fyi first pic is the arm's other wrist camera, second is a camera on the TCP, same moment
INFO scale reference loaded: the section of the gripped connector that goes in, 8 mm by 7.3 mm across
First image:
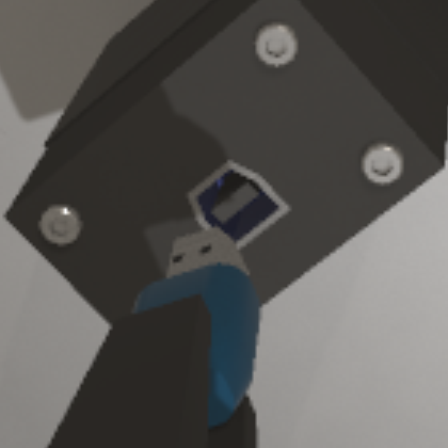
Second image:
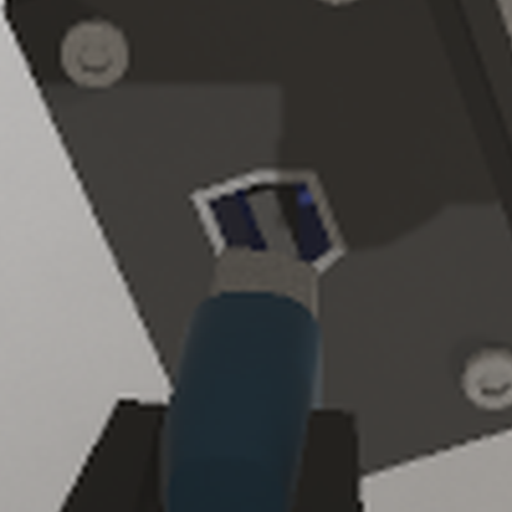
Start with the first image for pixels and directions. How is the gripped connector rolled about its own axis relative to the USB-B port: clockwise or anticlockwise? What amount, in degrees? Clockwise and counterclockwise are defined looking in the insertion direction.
clockwise, 21°

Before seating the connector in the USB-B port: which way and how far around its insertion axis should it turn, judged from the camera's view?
counterclockwise 21°

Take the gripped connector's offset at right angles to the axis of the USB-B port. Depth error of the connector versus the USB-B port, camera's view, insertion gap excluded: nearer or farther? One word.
farther

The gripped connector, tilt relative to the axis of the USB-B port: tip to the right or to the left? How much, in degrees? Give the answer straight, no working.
left, 4°

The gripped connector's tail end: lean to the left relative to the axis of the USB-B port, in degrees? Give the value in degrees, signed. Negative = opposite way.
-4
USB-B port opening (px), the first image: [234, 205]
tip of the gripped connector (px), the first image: [207, 256]
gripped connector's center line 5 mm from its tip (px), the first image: [204, 276]
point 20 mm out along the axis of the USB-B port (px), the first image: [211, 271]
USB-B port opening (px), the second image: [273, 230]
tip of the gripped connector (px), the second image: [269, 295]
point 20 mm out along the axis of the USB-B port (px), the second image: [271, 346]
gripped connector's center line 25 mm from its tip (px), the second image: [237, 468]
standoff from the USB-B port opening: 14.5 mm
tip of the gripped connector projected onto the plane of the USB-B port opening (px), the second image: [270, 214]
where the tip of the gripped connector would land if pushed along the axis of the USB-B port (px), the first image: [224, 210]
